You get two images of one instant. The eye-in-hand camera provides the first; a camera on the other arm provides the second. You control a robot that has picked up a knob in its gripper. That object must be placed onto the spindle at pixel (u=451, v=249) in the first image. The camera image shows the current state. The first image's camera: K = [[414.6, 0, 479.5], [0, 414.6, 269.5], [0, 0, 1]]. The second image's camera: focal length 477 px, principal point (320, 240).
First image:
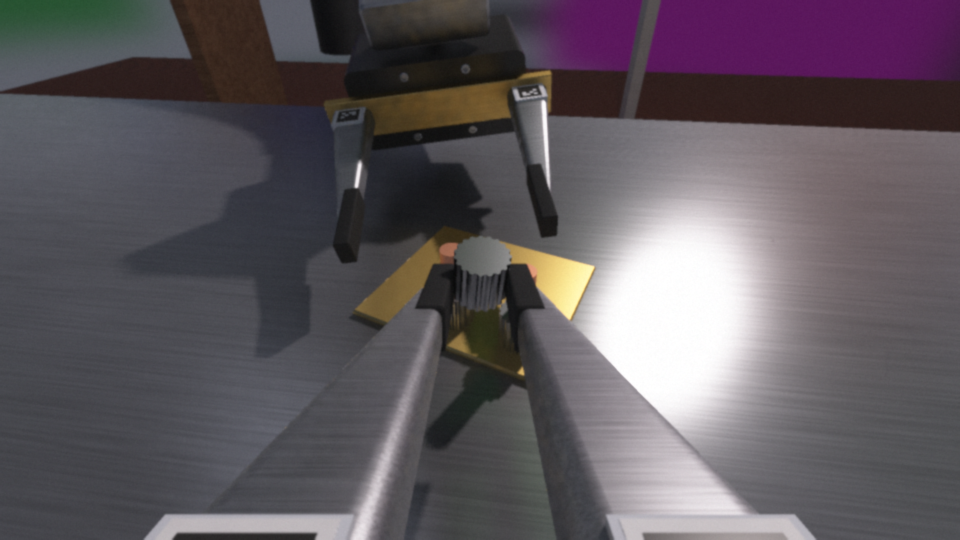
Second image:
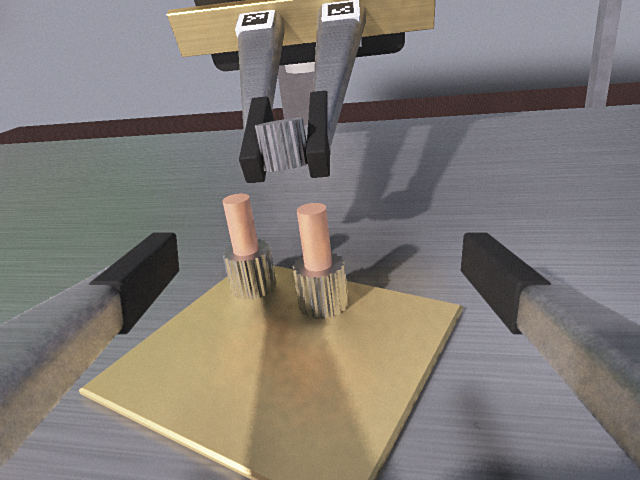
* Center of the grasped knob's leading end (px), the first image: (479, 290)
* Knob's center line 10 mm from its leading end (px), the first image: (481, 267)
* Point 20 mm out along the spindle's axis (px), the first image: (448, 199)
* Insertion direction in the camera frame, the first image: [0.00, 0.79, 0.61]
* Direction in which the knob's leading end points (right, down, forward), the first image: [-0.06, 0.69, 0.72]
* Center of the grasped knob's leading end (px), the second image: (287, 166)
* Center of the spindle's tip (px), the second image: (311, 208)
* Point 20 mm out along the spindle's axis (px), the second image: (302, 141)
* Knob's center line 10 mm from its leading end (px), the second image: (281, 136)
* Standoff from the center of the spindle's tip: 0.004 m
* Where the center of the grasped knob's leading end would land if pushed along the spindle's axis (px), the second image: (288, 178)
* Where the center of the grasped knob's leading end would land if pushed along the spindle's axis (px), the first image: (479, 301)

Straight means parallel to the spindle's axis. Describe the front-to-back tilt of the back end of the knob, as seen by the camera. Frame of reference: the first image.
Leaning toward the camera

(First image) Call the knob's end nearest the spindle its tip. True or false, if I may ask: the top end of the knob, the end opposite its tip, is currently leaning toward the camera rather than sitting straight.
True

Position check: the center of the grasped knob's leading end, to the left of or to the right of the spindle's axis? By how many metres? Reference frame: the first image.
Right, 0.009 m

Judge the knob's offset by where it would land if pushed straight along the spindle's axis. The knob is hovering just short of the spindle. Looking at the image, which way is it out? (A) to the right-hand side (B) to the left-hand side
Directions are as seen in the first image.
A

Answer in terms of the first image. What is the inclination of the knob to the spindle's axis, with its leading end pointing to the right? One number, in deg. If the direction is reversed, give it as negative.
-3

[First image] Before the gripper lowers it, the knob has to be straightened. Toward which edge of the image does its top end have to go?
Left

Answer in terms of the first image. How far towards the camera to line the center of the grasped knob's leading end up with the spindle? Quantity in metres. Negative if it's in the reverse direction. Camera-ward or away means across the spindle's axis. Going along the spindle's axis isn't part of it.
-0.029

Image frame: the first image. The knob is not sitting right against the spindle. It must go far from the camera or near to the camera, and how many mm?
Far from the camera, by 29 mm.

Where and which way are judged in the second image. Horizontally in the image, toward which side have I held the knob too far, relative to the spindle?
The left.

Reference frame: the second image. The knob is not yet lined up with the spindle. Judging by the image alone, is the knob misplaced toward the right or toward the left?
Toward the left

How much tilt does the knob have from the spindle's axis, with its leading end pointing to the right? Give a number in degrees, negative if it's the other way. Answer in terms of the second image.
2

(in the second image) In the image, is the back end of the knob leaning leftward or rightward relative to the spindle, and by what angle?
Leftward, 2°
